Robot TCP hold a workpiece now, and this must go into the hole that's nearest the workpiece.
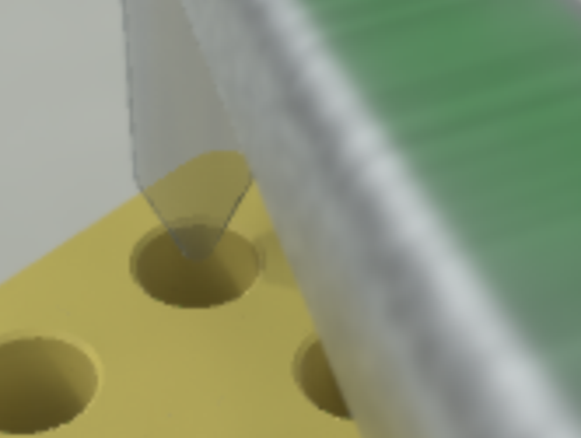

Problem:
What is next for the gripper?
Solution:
It's lined up and straight, so push it straight in.
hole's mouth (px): [197, 260]
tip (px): [197, 250]
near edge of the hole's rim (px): [199, 303]
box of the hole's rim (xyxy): [135, 220, 259, 303]
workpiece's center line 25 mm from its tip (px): [191, 82]
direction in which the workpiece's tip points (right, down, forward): [-0.03, 0.76, 0.65]
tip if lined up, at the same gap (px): [197, 250]
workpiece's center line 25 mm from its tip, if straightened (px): [189, 80]
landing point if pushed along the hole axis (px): [198, 261]
